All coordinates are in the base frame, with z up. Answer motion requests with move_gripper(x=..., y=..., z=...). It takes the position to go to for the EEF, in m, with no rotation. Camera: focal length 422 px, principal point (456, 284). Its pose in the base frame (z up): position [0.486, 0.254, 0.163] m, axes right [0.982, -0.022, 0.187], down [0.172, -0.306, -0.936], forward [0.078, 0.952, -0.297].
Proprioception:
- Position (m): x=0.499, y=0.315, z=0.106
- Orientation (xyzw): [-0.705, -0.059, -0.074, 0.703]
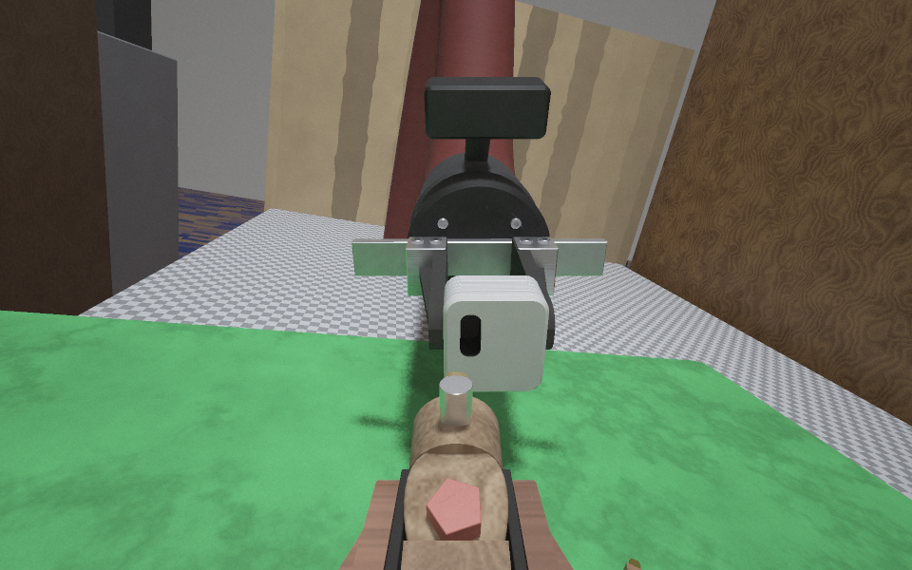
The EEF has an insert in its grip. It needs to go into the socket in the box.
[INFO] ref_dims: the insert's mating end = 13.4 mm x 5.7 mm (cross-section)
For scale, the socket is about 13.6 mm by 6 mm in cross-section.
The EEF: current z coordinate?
0.106 m
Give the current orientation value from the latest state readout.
[-0.705, -0.059, -0.074, 0.703]
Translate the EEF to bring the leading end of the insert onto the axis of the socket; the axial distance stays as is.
move_gripper(x=0.503, y=0.315, z=0.105)
